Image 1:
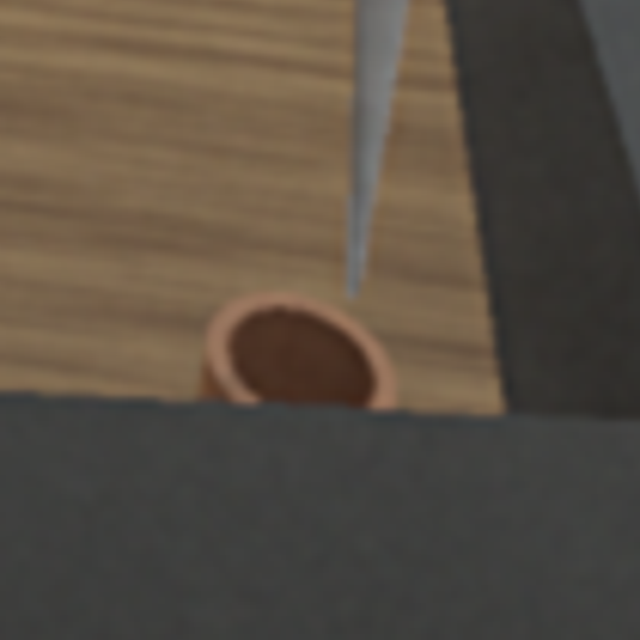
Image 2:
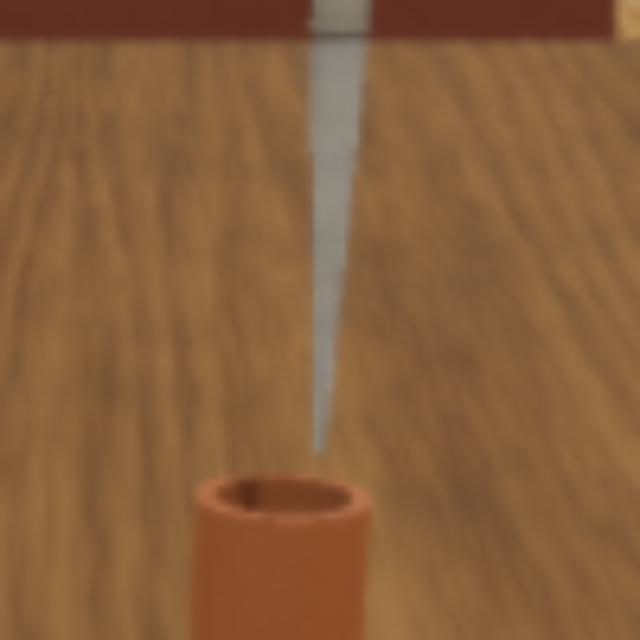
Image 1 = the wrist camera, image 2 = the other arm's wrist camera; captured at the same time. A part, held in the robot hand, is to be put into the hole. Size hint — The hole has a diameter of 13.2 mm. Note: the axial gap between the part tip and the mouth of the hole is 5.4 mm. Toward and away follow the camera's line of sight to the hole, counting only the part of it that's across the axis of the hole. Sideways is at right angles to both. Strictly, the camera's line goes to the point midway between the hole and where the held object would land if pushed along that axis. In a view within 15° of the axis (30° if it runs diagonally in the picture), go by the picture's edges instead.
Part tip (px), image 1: [351, 293]
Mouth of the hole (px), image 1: [301, 363]
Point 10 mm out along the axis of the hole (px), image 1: [320, 268]
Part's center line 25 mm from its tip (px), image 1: [376, 49]
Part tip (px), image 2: [319, 451]
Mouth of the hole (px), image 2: [283, 496]
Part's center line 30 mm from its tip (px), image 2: [335, 126]
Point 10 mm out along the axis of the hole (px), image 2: [290, 390]
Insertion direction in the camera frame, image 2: [-0.06, 1.00, 0.04]
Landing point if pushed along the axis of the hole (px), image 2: [316, 509]
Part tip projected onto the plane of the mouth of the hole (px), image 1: [341, 343]

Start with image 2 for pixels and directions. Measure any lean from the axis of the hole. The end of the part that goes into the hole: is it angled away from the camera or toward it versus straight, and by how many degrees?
Toward the camera, 5°

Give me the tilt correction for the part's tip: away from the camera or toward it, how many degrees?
Away from the camera, 5°

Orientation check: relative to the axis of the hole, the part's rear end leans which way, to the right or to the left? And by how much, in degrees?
Left, 1°

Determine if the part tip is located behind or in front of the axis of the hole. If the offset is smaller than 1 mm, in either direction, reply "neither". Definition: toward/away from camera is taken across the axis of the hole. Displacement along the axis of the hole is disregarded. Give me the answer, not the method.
In front

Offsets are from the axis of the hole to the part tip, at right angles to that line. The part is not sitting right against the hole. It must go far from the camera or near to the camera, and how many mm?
Far from the camera, by 3.9 mm.
